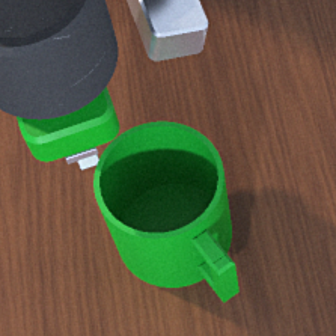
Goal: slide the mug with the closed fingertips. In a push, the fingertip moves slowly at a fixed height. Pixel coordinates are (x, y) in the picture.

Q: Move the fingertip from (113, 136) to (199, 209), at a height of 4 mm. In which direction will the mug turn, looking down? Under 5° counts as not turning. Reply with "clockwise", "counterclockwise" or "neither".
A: clockwise
